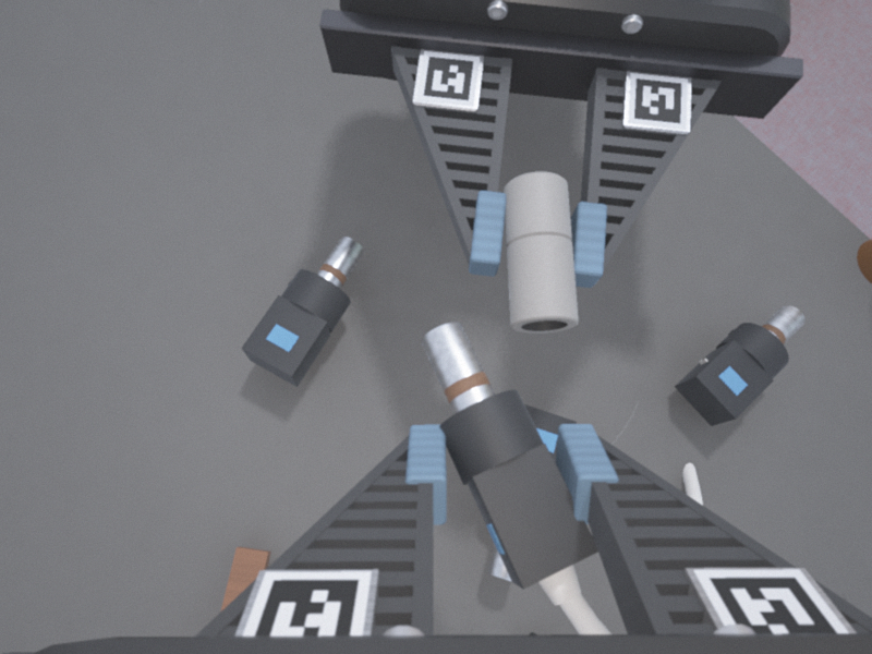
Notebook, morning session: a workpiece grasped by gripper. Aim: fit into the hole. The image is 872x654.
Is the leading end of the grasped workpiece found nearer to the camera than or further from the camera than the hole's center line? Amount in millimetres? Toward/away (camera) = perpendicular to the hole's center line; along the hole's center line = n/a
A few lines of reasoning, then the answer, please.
Tip at [440, 332], hole at [544, 326]
Gap along the axis ≈ 3.7 mm
Pushed straight in, it lands at [440, 316]
Its miss has a component of 14.3 px nearer to the camera
Scale that way ≈ 1.02 px/mm
Offset = 14.3 / 1.02 = 14.0 mm
Answer: 14.0 mm nearer
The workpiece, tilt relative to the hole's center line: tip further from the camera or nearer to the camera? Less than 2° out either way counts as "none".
Further
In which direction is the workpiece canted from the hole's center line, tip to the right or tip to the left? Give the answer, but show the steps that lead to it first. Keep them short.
Tip at [440, 332]
50 mm back along its center line: [545, 551]
If it were straight, that would be at [446, 572]
The difference has a component of 100.3 px to the right
At about 5.02 px/mm, that's 100.3 / 5.02 = 20.0 mm
Its rear end leans asin(20.0 / 50) = 24° that way, so its tip points to the left
Answer: Left
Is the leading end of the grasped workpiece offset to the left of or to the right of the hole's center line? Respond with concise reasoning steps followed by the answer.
Tip at [440, 332], hole at [544, 326]
Gap along the axis ≈ 3.7 mm
Pushed straight in, it lands at [440, 316]
Its miss has a component of 103.4 px to the left
Scale that way ≈ 4.3 px/mm
Offset = 103.4 / 4.3 = 24.0 mm
Answer: Left
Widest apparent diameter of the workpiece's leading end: 42 px
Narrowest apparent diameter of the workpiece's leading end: 12 px
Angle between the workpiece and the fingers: 54°
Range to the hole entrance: 14.6 cm
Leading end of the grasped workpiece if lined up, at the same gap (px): [545, 341]
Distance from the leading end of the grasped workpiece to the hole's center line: 27.8 mm
